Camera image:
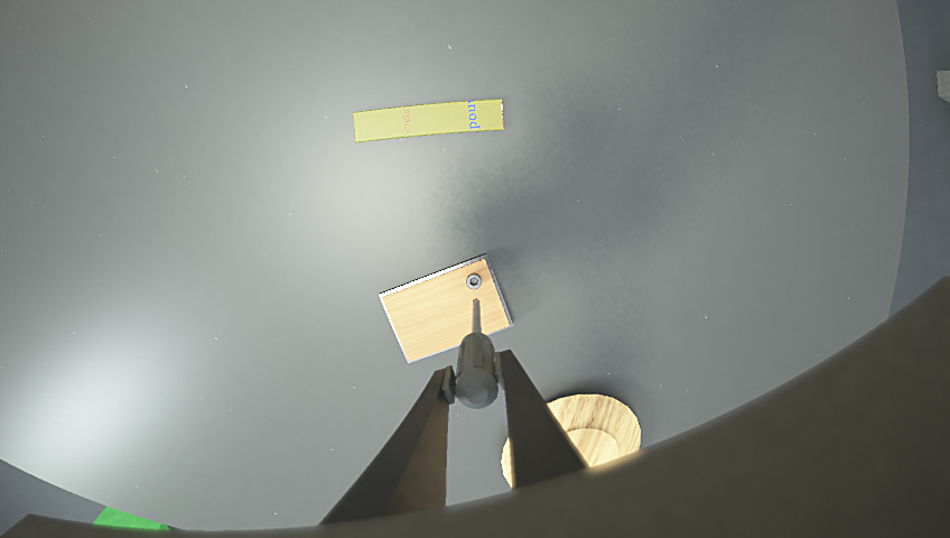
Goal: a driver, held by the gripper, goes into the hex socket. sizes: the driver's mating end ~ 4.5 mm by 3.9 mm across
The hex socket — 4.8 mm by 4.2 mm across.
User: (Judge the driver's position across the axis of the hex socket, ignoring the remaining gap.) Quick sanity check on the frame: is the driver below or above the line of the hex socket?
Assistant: Below

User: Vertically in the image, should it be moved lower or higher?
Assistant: Higher

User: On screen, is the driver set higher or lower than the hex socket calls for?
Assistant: lower

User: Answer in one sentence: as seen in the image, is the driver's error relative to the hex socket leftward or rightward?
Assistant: Its error is rightward.

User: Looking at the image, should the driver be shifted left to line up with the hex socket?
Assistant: Yes
